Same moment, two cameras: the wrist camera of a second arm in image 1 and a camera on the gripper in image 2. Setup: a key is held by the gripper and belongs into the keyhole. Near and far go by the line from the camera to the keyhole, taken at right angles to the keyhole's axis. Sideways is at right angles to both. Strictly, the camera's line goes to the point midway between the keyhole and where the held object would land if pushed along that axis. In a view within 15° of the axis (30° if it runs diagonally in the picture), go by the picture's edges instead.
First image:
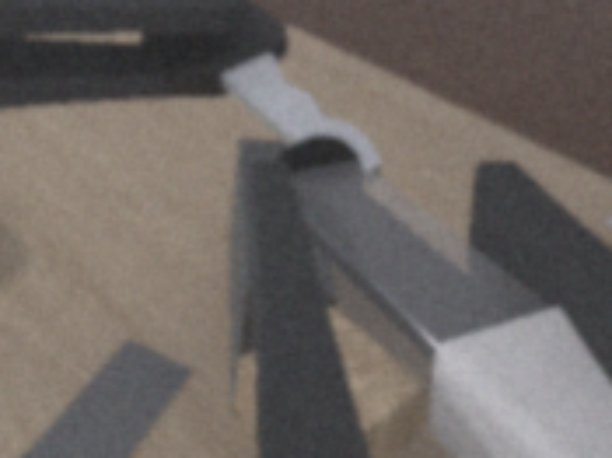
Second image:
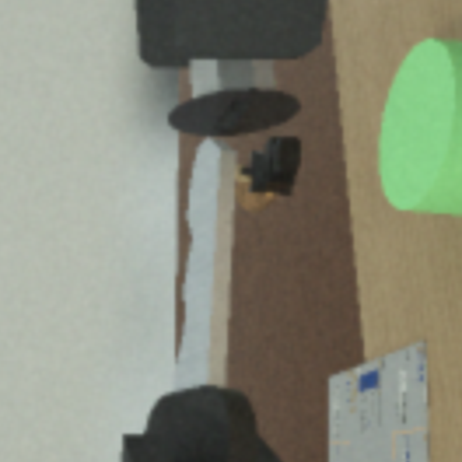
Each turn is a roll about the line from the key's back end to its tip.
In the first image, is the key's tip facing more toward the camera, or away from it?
Toward
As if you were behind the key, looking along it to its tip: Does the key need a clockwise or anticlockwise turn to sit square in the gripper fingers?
Anticlockwise
